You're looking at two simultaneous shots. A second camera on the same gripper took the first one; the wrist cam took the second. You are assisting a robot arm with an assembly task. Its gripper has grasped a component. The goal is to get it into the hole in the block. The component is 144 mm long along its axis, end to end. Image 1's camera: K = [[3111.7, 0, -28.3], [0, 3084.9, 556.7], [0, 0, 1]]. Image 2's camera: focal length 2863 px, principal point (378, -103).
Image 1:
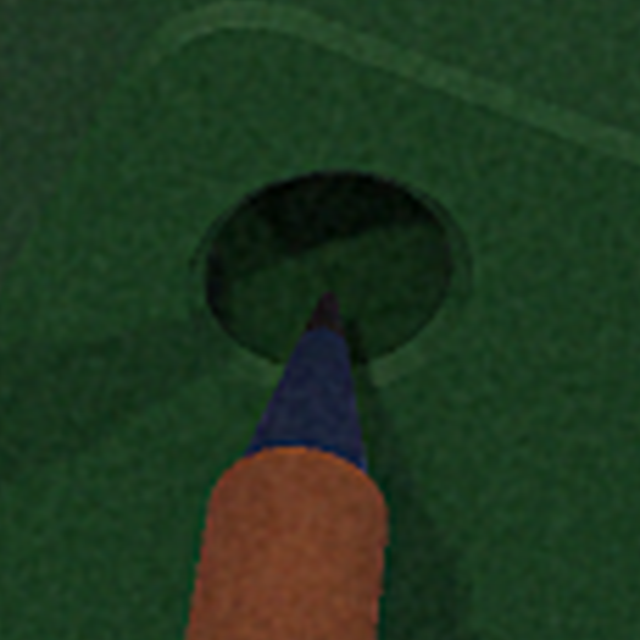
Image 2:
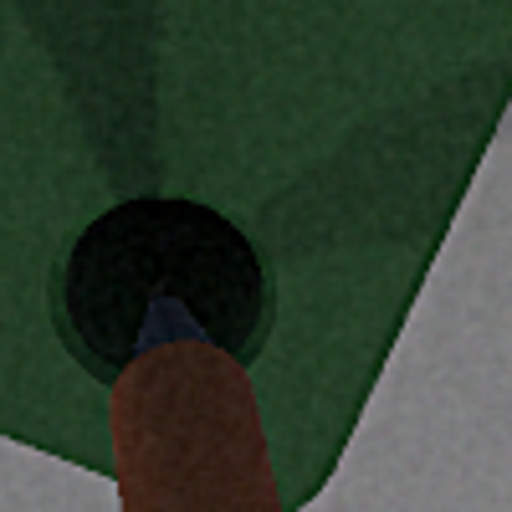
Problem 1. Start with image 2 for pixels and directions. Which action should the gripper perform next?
Tilt the component's tail end 8.8° to the left, pivoting on its leading end. Then guide it straight in.
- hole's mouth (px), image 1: (329, 285)
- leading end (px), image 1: (329, 297)
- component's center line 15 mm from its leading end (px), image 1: (306, 457)
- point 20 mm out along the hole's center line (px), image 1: (355, 506)
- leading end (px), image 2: (161, 287)
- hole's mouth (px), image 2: (162, 295)
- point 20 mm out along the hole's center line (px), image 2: (136, 417)
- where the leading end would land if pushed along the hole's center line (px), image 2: (161, 286)
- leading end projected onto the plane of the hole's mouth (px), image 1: (329, 295)
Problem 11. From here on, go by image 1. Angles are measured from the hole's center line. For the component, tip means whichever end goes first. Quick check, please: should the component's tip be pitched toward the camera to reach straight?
Yes
